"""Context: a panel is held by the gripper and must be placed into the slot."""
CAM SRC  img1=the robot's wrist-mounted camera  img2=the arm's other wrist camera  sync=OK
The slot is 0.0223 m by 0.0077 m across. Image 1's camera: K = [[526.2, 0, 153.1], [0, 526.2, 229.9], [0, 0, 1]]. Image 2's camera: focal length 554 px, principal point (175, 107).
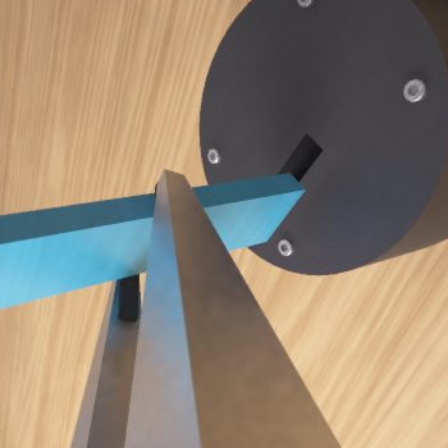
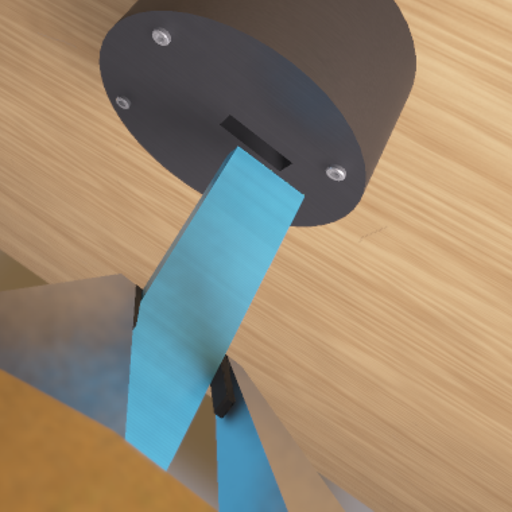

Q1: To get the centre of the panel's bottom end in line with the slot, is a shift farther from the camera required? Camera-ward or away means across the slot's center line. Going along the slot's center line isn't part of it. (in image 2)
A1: yes
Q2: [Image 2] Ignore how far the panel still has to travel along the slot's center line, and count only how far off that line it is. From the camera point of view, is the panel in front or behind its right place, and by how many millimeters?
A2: In front, 8.5 mm
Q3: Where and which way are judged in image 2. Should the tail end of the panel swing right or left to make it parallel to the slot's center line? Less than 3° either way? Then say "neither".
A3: neither
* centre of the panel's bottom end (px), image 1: (278, 208)
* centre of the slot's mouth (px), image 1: (293, 170)
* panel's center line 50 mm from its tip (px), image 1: (134, 237)
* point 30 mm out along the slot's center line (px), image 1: (221, 177)
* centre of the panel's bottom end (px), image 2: (265, 174)
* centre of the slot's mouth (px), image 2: (255, 143)
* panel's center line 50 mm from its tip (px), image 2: (166, 349)
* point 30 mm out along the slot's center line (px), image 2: (202, 226)
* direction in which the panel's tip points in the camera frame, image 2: [0.51, -0.68, 0.53]
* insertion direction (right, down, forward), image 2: [0.53, -0.68, 0.51]
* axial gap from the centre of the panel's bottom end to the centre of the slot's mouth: 11.9 mm
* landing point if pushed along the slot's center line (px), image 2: (285, 142)
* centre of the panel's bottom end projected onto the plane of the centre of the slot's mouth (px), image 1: (304, 204)
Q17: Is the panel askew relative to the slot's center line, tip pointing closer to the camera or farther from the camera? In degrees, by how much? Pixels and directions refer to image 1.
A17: farther, 0.3°
